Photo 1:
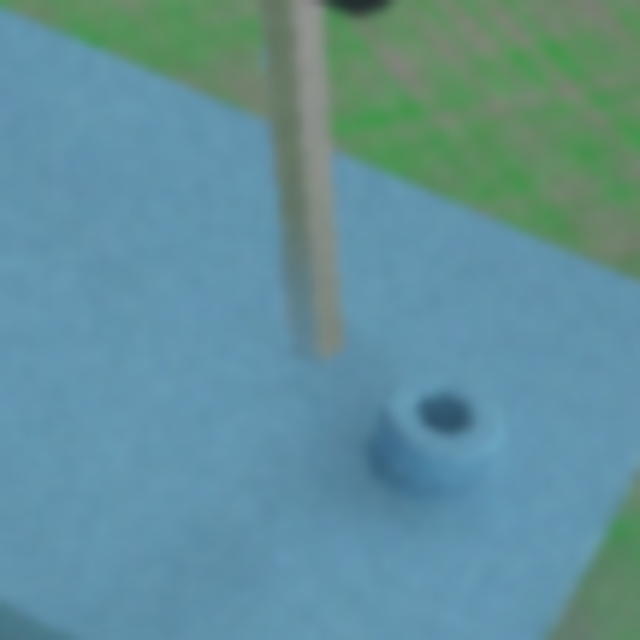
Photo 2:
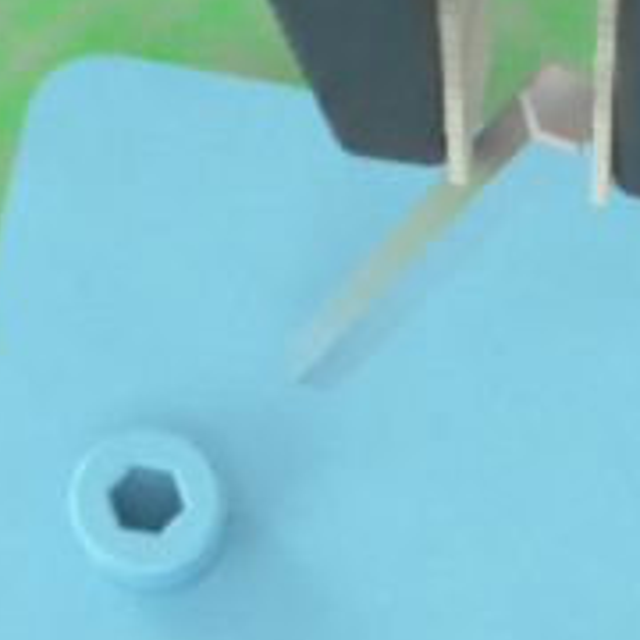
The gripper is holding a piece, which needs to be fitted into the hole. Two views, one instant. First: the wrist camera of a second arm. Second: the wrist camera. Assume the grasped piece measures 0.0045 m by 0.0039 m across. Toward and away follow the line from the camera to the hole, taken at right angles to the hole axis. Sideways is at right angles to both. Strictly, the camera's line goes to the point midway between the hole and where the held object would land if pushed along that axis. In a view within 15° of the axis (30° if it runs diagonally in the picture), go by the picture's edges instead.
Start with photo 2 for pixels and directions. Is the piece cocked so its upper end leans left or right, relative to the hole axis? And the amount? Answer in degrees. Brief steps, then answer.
Lower end at x=317, y=358
30 mm back along its center line: x=502, y=168
If it were straight, that would be at x=308, y=96
The difference has a component of 185.4 px right
At about 20.88 px/mm, that's 185.4 / 20.88 = 8.9 mm
Its upper end leans asin(8.9 / 30) = 17° that way, so its lower end points left
Answer: 17° right
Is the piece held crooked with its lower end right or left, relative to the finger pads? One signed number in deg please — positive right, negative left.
-23
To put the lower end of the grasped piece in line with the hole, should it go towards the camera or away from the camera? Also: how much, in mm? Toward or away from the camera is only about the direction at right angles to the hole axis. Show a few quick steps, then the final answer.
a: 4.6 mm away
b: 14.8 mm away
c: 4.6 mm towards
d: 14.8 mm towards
Photo 2: lower end at x=317, y=358, hole at x=146, y=497
Photo 1: lower end at x=315, y=348, hole at x=444, y=411
Let g be the gap along the axis, d the offset away from photo 2's camera, and s the offset to the right in photo 2
s ≈ 11.1 mm
In photo 2 it looks 6.0 mm out along the axis: 0.36 g + 0.93 d - 0.09 s = 6.0
In photo 1 it looks 1.3 mm out along the axis: 0.74 g - 0.66 d - 0.11 s = 1.3
Solving: g = 7.5 mm, d = 4.6 mm
Answer: c
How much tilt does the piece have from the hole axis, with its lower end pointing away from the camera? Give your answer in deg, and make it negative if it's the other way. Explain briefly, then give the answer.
Lower end at x=317, y=358
30 mm back along its center line: x=502, y=168
If it were straight, that would be at x=308, y=96
The difference has a component of 72.5 px towards the camera
At about 19.21 px/mm, that's 72.5 / 19.21 = 3.8 mm
Its upper end leans asin(3.8 / 30) = 7° that way, so its lower end points away from the camera
Answer: 7
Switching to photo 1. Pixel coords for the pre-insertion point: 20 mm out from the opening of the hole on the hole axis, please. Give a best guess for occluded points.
x=520, y=211
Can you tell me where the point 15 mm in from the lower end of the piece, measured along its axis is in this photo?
x=302, y=168
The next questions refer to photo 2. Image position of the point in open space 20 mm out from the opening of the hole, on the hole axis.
x=116, y=362
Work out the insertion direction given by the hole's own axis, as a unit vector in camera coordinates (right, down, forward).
[-0.07, 0.22, 0.97]
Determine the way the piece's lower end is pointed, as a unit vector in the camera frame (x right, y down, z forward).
[-0.38, 0.12, 0.92]
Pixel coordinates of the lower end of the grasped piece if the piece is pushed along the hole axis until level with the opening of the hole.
x=319, y=408
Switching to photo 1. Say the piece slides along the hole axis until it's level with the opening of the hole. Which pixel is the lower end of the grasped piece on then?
x=293, y=419
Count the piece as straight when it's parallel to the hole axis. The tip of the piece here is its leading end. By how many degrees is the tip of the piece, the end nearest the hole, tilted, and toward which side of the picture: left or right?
18° to the right
